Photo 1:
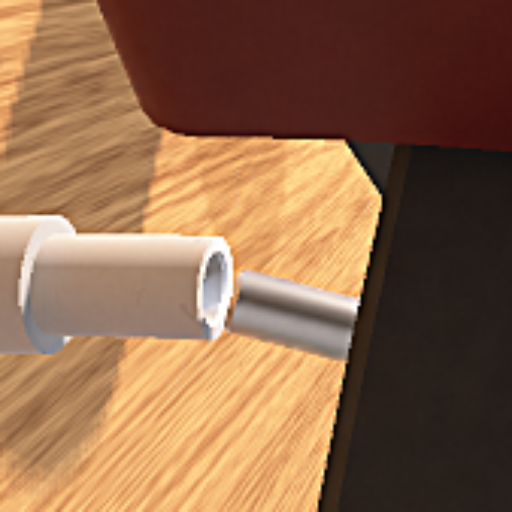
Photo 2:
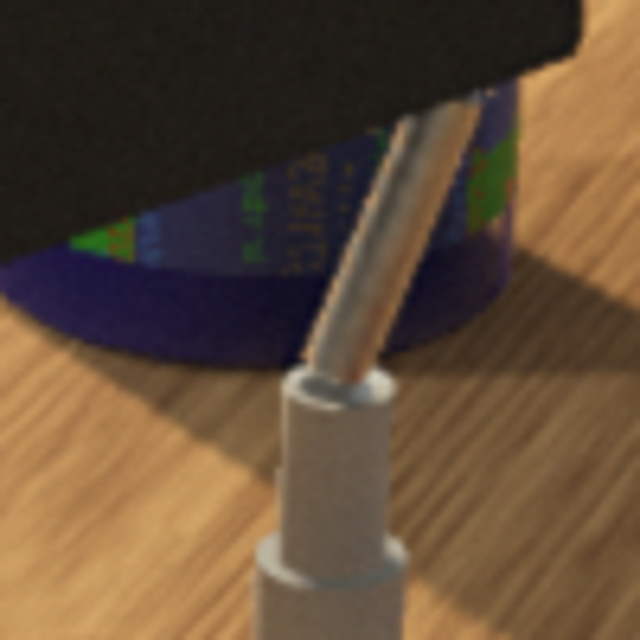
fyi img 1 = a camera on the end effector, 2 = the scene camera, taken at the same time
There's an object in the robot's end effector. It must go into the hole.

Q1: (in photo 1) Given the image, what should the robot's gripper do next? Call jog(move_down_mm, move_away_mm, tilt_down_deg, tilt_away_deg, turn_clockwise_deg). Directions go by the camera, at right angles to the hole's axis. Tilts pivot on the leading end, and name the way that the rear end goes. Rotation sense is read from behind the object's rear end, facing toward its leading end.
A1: jog(-1.0, 2.2, -11, -17, 0)
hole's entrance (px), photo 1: (215, 288)
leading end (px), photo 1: (230, 299)
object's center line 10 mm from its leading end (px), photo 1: (333, 326)
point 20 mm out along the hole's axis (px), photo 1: (421, 300)
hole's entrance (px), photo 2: (338, 385)
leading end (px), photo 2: (333, 373)
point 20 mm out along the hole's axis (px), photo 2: (346, 187)
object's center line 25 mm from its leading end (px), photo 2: (434, 131)
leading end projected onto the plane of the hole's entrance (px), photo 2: (332, 396)
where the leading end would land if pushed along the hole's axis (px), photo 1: (207, 298)
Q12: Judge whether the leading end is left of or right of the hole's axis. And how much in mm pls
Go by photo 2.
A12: left, 0.5 mm
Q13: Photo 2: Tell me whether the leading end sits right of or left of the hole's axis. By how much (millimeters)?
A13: left, 0.5 mm
